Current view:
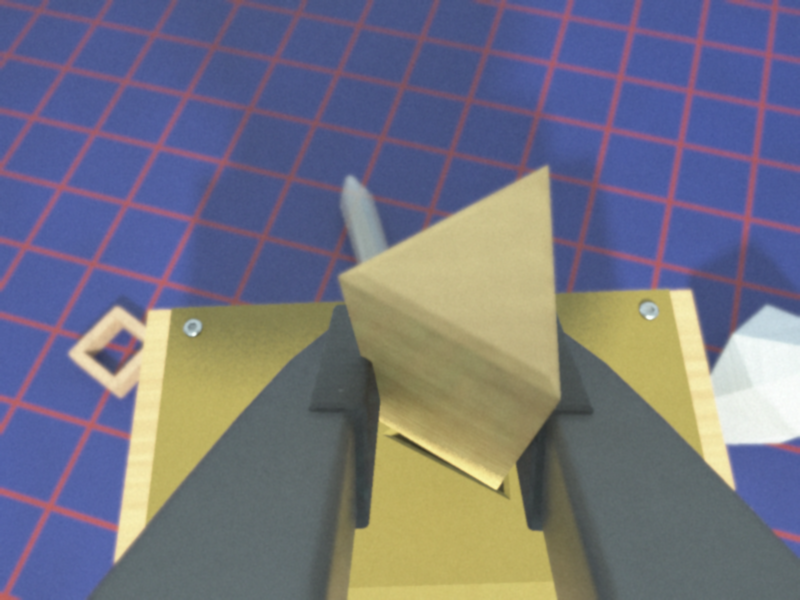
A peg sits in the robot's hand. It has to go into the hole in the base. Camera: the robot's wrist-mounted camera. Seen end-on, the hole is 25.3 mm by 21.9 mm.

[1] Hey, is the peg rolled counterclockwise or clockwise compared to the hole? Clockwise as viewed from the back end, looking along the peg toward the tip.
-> clockwise

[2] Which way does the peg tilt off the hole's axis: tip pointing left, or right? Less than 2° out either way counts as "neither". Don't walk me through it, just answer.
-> neither

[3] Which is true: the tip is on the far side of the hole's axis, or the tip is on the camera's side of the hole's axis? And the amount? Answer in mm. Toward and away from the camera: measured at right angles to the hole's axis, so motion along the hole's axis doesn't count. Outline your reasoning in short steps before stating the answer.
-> Tip at (456, 422), hole at (463, 431)
Gap along the axis ≈ 11.5 mm
Pushed straight in, it lands at (454, 442)
Its miss has a component of 12.3 px towards the camera
Scale that way ≈ 4.74 px/mm
Offset = 12.3 / 4.74 = 2.6 mm
Final answer: 2.6 mm to the camera's side

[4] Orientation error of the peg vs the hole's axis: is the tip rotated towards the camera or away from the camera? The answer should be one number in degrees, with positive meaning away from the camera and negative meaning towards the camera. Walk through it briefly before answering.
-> Tip at (456, 422)
50 mm back along its center line: (468, 351)
If it were straight, that would be at (466, 295)
The difference has a component of 53.9 px towards the camera
At about 6.68 px/mm, that's 53.9 / 6.68 = 8.1 mm
Its back end leans asin(8.1 / 50) = 9° that way, so its tip points away from the camera
Final answer: 9

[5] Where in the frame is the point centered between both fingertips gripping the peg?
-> (443, 358)

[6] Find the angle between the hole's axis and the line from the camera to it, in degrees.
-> 20
